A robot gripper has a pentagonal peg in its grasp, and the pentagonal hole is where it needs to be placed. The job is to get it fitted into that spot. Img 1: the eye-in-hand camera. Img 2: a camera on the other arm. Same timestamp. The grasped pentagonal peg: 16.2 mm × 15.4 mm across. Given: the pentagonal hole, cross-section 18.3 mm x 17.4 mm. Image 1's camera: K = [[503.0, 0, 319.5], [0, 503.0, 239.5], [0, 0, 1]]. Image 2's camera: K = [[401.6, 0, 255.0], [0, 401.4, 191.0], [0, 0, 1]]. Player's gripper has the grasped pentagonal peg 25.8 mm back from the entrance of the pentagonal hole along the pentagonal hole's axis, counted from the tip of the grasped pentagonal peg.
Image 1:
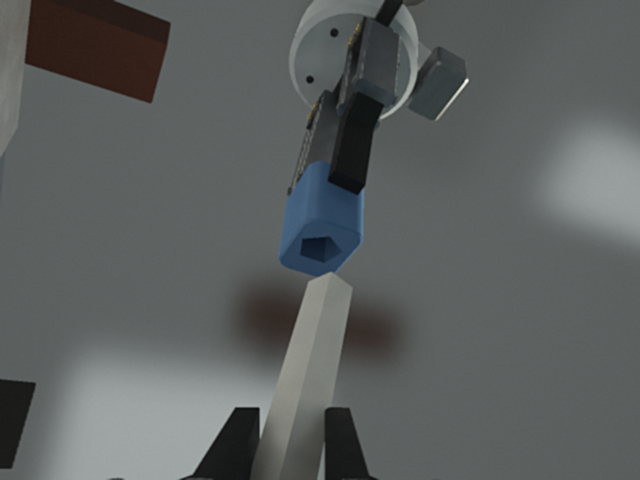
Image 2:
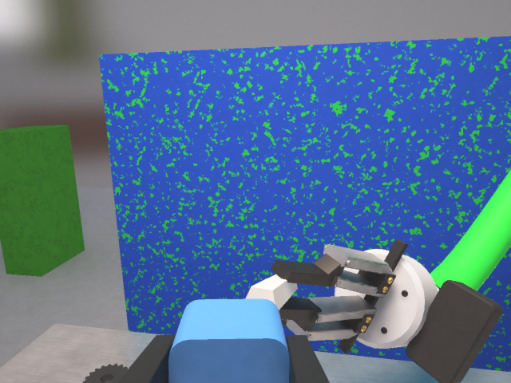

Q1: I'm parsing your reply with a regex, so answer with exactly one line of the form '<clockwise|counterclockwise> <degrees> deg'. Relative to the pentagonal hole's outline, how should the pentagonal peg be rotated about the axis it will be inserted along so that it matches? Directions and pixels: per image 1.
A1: clockwise 25 deg
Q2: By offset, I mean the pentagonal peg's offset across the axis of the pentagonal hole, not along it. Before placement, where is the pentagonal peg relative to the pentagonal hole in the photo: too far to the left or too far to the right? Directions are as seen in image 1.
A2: It's too far to the right.
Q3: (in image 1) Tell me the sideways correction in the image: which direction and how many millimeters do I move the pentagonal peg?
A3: Left, 5.1 mm
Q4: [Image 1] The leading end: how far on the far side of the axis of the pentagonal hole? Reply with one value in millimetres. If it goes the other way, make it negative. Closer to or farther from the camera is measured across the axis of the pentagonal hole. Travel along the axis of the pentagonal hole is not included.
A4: -9.5
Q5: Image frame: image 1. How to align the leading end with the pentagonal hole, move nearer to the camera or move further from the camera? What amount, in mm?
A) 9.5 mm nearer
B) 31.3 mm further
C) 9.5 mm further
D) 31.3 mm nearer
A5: C
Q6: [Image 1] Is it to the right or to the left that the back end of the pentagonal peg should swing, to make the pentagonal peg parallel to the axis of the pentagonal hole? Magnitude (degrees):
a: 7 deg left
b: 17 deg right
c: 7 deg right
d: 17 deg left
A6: c
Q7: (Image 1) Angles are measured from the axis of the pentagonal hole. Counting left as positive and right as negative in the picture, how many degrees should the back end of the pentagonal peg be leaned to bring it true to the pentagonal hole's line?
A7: -7°
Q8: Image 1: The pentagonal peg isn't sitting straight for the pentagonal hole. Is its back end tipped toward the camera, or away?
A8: Toward
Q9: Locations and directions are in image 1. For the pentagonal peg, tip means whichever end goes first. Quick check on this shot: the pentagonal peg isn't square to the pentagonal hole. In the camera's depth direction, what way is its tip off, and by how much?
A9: Away from the camera, 18°
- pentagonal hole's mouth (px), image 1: (319,249)
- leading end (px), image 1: (330,290)
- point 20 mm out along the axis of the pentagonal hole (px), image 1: (316,290)
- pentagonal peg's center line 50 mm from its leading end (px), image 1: (303,399)
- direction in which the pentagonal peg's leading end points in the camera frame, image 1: [0.17, -0.54, 0.83]
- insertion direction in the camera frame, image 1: [0.06, -0.78, 0.62]
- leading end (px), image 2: (259,303)
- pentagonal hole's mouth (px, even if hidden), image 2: (235,332)
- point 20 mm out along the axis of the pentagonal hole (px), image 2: (236,311)
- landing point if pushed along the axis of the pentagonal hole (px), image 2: (263,329)
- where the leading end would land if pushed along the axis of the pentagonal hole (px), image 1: (333,235)
